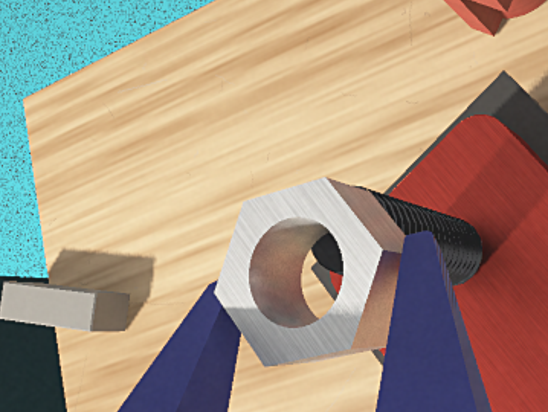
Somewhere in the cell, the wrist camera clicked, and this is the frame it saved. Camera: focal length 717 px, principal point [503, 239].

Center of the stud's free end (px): [344, 229]
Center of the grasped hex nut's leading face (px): [343, 277]
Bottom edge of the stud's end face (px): [337, 271]
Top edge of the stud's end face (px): [351, 187]
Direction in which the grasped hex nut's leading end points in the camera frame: [0.32, 0.10, 0.94]
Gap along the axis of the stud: 2 mm
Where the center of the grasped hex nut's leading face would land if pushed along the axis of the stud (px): [348, 277]
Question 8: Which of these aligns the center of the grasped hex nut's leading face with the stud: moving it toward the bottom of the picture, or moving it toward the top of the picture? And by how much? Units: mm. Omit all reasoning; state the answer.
Up, 10 mm
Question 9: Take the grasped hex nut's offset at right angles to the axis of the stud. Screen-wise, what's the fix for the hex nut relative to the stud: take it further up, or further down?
Take it further up on the screen.
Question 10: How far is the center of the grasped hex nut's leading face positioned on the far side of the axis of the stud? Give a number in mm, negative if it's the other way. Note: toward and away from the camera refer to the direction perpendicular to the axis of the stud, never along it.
-3
